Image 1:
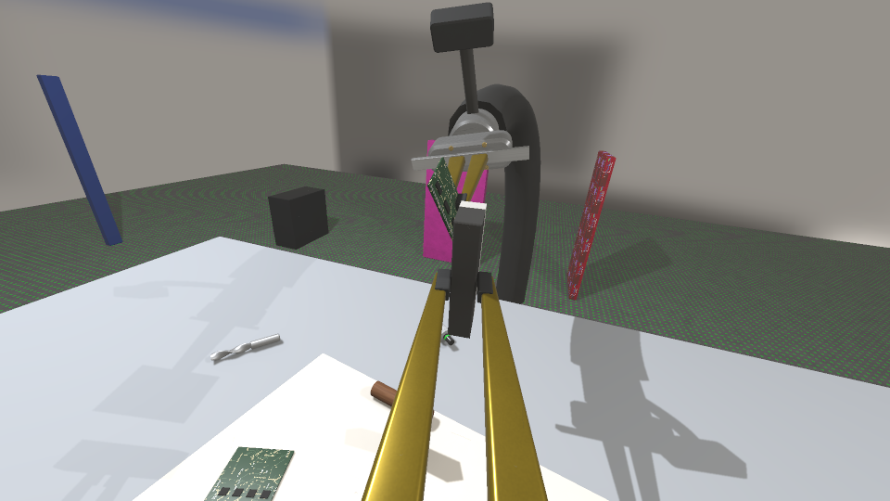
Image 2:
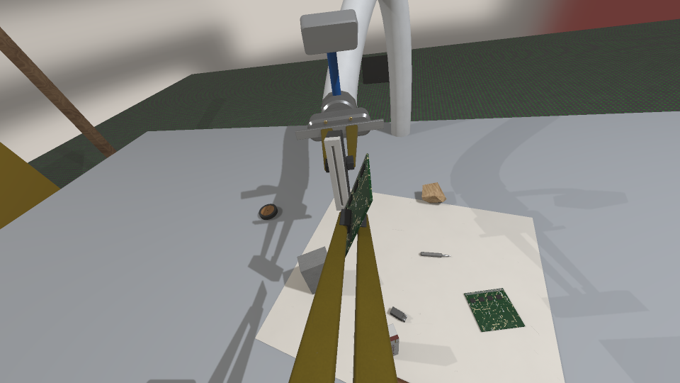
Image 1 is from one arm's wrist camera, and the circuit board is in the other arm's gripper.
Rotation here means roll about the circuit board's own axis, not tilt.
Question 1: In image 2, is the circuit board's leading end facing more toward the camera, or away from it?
Away

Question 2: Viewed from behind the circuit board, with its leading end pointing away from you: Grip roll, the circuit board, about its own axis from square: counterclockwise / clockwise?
Clockwise
